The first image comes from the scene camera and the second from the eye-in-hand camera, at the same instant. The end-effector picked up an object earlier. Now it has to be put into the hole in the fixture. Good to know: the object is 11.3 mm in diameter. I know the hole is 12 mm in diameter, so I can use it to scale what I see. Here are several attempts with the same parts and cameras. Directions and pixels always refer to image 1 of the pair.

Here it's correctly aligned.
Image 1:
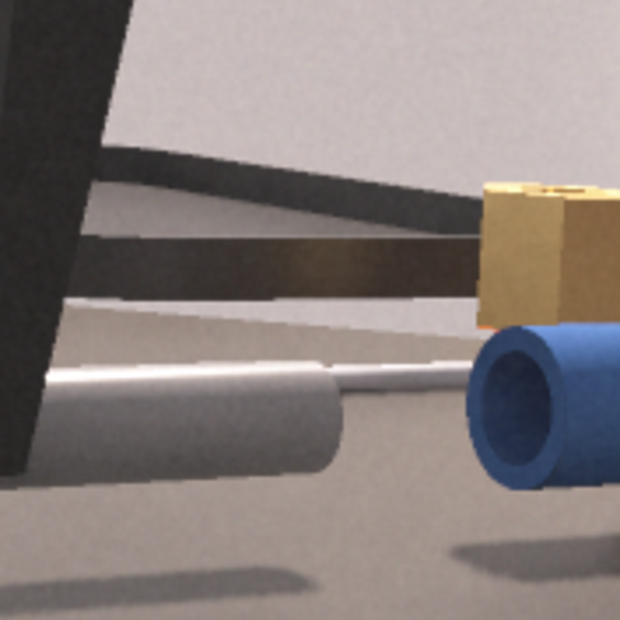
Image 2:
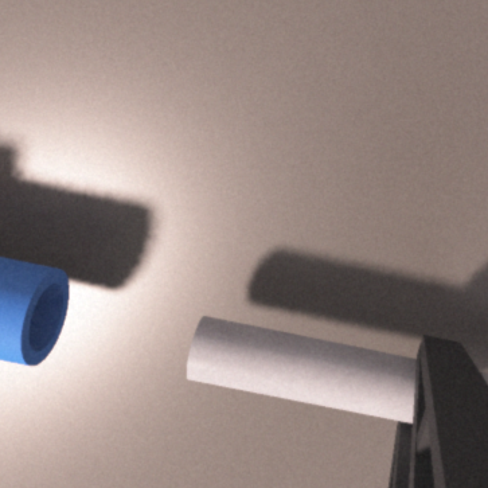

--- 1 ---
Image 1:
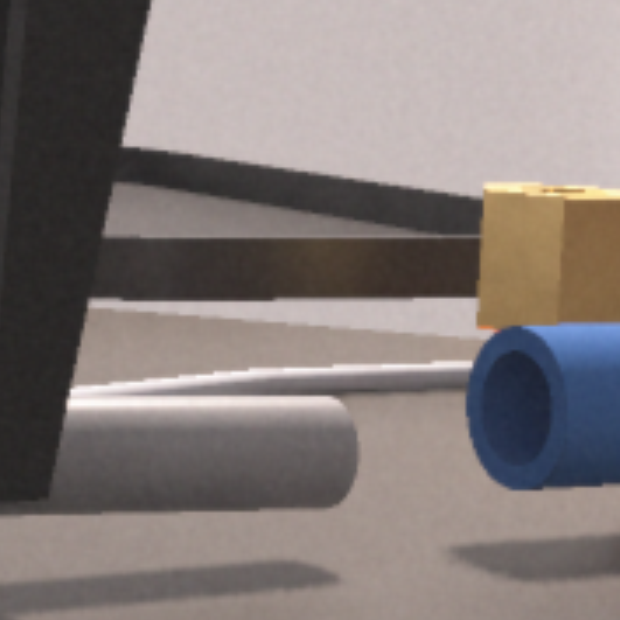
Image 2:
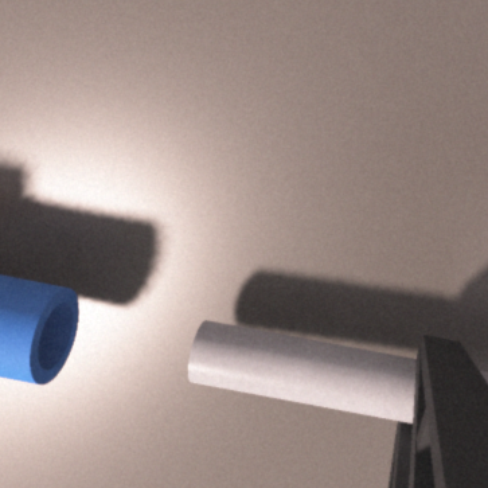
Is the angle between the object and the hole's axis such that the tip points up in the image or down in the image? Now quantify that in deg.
Down, 2°
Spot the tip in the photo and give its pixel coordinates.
[324, 452]
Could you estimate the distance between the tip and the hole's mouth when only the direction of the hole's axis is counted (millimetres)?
24.0 mm

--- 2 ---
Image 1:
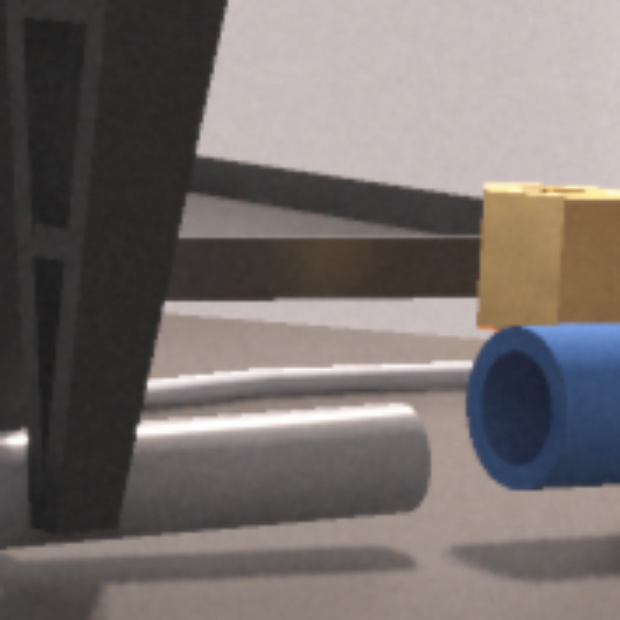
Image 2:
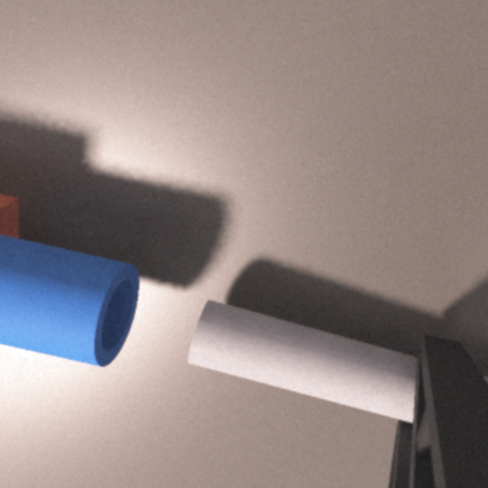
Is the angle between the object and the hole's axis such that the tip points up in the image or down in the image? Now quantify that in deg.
Up, 2°
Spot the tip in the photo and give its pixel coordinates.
[402, 458]
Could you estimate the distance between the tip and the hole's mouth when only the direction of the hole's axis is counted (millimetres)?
12.1 mm
